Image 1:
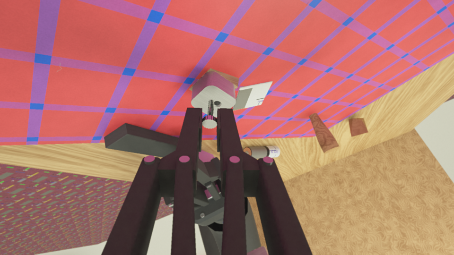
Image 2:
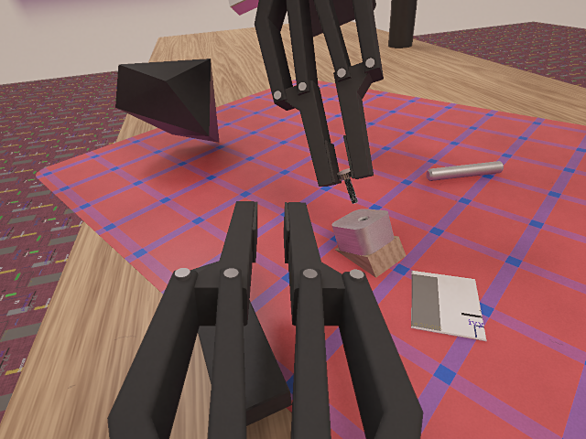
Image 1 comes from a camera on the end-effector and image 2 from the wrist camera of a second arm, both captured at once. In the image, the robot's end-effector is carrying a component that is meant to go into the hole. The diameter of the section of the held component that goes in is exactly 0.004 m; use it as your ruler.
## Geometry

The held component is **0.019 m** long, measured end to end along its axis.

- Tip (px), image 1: (211, 101)
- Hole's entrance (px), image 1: (217, 104)
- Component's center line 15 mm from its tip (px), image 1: (210, 118)
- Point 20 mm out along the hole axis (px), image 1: (217, 125)
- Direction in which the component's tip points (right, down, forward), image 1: [0.03, -0.79, 0.62]
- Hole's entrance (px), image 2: (363, 218)
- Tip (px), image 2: (355, 202)
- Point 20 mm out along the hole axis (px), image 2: (354, 184)
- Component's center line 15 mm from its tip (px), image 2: (346, 178)
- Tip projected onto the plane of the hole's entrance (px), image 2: (358, 213)
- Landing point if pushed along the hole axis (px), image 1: (211, 94)
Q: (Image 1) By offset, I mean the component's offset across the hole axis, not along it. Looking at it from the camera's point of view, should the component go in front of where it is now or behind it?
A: behind
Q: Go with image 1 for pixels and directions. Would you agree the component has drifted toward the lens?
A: Yes
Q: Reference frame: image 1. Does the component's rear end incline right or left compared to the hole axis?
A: Left
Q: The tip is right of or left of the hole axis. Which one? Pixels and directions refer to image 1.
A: Left
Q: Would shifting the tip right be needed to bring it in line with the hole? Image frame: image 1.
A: Yes
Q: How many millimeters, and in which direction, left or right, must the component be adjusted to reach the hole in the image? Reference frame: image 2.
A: 2.4 mm, right
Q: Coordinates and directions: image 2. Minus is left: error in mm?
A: -2.4 mm
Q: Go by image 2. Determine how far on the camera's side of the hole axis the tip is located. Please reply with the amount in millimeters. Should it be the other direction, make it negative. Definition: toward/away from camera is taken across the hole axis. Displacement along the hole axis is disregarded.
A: -10.3
